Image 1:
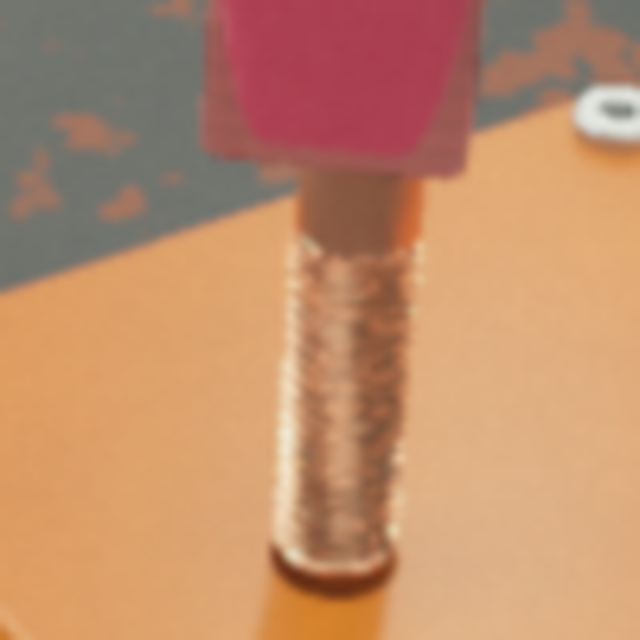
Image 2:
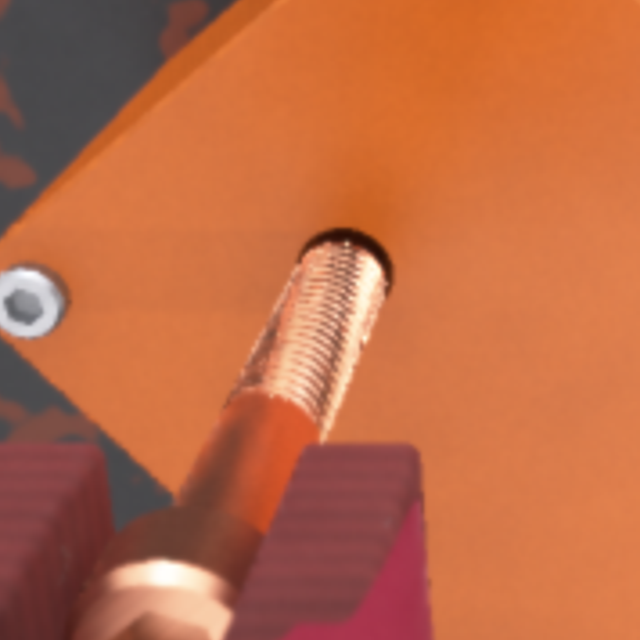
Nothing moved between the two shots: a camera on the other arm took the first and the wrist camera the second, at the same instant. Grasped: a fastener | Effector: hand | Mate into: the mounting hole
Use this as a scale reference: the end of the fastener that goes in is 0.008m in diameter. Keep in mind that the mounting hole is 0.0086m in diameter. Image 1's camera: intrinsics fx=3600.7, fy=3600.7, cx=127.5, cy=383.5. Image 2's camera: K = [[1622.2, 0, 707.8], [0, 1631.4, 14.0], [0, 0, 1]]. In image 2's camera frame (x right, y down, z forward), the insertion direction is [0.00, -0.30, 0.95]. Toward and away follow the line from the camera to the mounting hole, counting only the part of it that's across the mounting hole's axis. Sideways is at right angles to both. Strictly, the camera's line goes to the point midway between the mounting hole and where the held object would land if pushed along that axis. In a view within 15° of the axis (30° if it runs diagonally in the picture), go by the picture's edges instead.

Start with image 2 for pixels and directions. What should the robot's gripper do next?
It's lined up and straight, so guide it straight in.

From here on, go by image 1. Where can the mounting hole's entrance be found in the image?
(333, 557)

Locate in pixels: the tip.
(335, 537)

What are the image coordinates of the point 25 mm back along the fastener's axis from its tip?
(358, 221)

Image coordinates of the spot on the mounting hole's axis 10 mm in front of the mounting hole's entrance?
(342, 437)

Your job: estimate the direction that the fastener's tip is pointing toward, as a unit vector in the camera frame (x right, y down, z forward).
[-0.02, 0.79, 0.61]

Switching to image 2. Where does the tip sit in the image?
(340, 281)

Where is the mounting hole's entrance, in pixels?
(345, 272)

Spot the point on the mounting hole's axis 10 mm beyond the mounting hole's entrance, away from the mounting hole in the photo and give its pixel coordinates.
(319, 328)

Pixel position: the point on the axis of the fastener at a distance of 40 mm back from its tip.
(204, 575)

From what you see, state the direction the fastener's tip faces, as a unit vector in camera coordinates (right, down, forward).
[0.00, -0.30, 0.95]

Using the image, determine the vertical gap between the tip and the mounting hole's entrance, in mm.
1.7 mm

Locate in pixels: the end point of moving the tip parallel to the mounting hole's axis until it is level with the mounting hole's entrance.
(345, 272)

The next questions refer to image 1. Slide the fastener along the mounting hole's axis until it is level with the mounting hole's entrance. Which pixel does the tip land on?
(333, 557)

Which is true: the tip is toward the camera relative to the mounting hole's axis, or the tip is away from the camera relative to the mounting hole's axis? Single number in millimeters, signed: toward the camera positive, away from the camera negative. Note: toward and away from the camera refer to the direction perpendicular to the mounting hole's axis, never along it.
0.0
